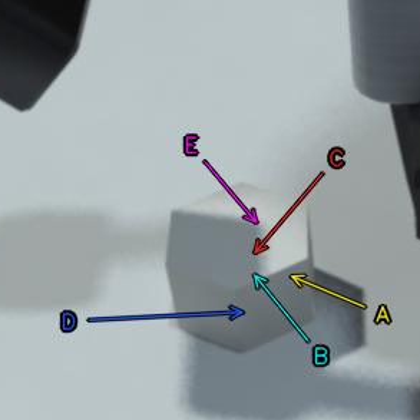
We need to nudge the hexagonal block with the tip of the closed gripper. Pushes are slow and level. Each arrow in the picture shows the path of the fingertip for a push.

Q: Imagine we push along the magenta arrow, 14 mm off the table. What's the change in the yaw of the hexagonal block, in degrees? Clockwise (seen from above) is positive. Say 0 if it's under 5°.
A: 29
